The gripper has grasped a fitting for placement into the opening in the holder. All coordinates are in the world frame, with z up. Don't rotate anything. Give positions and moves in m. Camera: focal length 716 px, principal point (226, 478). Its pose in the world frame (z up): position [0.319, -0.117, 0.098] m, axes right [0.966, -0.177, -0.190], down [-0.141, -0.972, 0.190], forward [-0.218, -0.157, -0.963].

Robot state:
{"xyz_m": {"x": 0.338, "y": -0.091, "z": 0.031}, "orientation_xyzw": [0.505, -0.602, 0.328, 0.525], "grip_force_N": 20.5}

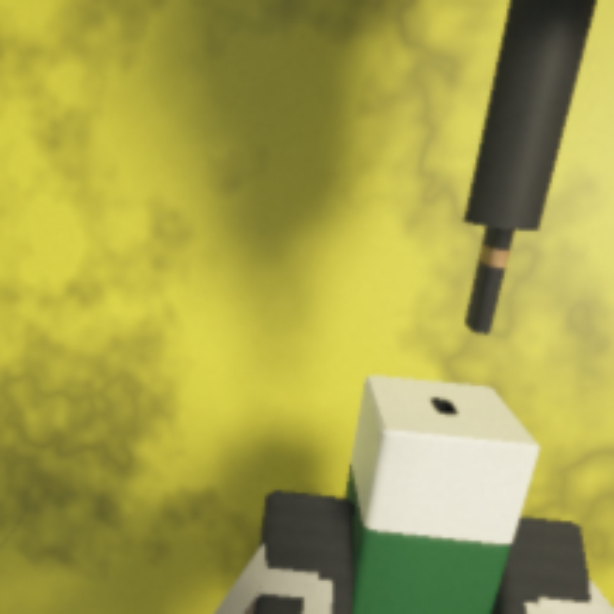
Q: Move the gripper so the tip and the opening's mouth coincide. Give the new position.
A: {"x": 0.334, "y": -0.098, "z": 0.028}
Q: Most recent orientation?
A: [0.505, -0.602, 0.328, 0.525]
